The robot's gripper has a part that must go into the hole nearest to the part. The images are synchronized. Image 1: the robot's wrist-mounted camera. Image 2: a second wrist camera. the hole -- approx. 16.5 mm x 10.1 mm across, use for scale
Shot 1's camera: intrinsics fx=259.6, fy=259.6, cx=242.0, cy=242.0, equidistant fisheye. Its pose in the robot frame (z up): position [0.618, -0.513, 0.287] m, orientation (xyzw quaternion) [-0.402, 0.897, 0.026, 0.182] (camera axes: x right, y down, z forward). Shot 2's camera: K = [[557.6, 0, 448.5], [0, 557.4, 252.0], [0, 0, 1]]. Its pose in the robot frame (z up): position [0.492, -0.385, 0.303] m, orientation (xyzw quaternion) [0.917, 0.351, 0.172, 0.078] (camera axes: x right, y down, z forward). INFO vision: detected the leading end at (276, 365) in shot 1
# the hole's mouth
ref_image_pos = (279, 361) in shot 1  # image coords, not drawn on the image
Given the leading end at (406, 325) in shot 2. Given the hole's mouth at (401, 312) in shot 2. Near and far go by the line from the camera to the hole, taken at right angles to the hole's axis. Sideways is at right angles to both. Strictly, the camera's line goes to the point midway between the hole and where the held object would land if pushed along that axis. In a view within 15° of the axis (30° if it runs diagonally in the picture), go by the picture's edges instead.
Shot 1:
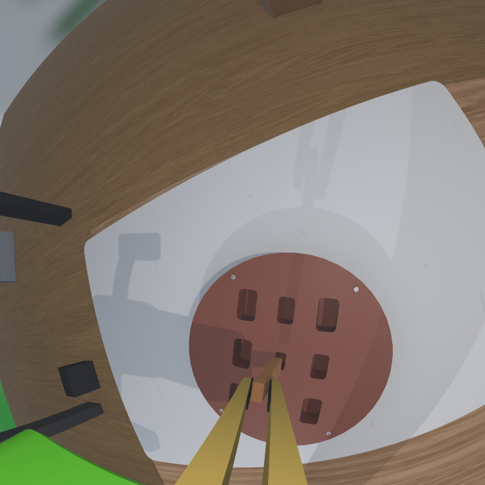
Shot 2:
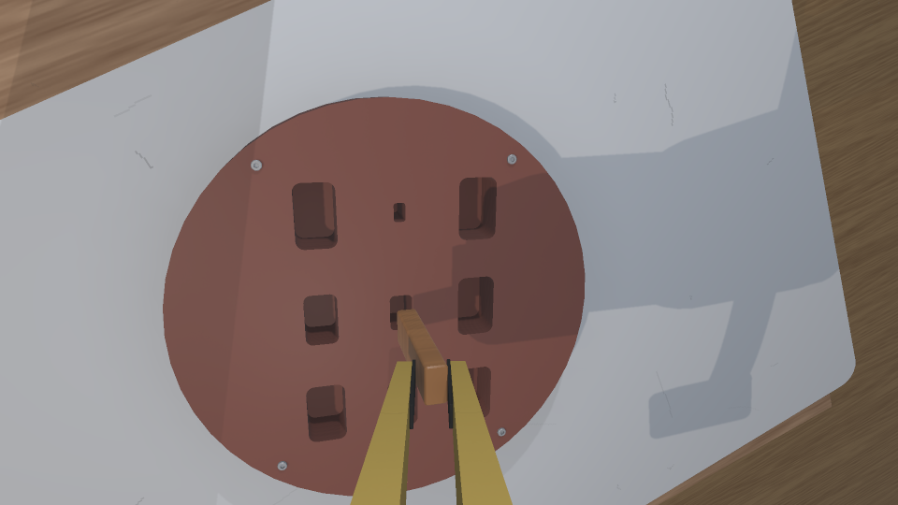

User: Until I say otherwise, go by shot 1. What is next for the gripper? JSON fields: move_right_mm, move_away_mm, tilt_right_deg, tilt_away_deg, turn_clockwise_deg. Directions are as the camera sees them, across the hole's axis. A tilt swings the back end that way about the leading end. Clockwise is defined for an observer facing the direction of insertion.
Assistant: {"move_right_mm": 0.3, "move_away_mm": 0.6, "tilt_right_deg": 0, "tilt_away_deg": 0, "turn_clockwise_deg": 0}
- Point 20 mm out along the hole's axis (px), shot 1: (274, 369)
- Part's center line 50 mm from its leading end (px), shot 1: (258, 390)
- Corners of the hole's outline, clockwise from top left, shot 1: (275, 351), (286, 353), (284, 370), (272, 368)
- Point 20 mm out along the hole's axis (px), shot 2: (409, 330)
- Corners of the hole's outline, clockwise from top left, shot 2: (389, 296), (412, 294), (412, 328), (390, 330)
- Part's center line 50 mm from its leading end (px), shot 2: (434, 381)
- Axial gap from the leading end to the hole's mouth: 13.0 mm
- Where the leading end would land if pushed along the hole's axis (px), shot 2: (401, 314)
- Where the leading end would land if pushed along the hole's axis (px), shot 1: (279, 360)
